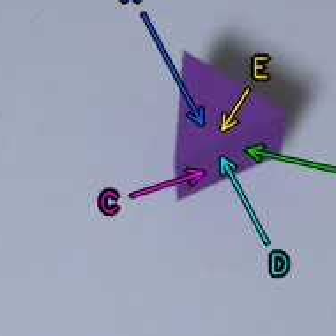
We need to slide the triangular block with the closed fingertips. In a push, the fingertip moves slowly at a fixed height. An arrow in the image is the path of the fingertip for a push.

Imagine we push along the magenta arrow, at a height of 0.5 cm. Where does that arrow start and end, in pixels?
From (131, 195) to (202, 172)

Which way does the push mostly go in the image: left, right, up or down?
right

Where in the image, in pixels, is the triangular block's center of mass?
(214, 128)

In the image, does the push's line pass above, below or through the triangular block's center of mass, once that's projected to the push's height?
Below it

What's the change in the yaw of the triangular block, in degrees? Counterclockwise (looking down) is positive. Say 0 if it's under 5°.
43
